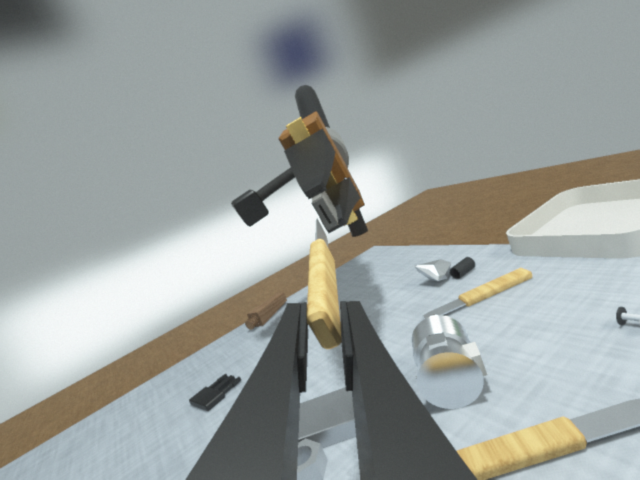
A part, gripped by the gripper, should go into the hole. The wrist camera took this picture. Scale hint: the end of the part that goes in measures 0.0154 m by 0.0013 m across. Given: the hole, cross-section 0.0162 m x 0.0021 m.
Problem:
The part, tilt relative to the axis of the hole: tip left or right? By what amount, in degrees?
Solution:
0 degrees
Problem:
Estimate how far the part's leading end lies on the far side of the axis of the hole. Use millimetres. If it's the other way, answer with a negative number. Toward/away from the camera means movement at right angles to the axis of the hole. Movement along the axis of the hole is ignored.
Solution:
-1
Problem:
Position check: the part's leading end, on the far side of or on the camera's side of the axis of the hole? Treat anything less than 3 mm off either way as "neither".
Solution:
neither
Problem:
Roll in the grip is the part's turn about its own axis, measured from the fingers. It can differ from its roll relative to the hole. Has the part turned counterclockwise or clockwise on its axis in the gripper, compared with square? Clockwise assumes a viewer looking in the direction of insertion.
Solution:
Counterclockwise
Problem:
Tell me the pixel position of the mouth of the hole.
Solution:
(324, 214)
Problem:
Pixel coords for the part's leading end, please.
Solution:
(321, 226)
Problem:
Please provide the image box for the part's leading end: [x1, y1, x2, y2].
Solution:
[316, 217, 326, 234]
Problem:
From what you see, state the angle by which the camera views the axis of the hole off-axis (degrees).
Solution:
19 degrees
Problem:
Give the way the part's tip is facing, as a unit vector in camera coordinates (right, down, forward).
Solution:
[-0.02, -0.38, 0.93]
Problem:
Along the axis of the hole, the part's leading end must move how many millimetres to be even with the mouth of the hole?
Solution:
25 mm
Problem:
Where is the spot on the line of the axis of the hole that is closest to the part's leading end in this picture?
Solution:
(325, 226)
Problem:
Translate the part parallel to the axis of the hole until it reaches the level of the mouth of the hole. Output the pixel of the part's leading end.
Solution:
(321, 213)
